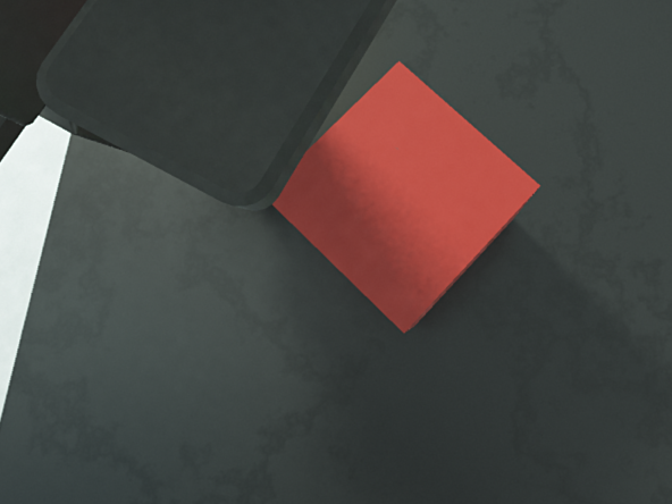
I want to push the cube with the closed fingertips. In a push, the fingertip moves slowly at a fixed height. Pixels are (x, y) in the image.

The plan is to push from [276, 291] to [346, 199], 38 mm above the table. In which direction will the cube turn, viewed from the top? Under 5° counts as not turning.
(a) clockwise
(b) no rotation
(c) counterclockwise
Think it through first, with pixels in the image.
In the image, it goes mostly up.
The center of mass is at [407, 208]. Projected to the push's height, it's at [405, 203].
The push's line passes left of the center of mass.
Pushing up, left of the center of mass, turns it clockwise.
Answer: a
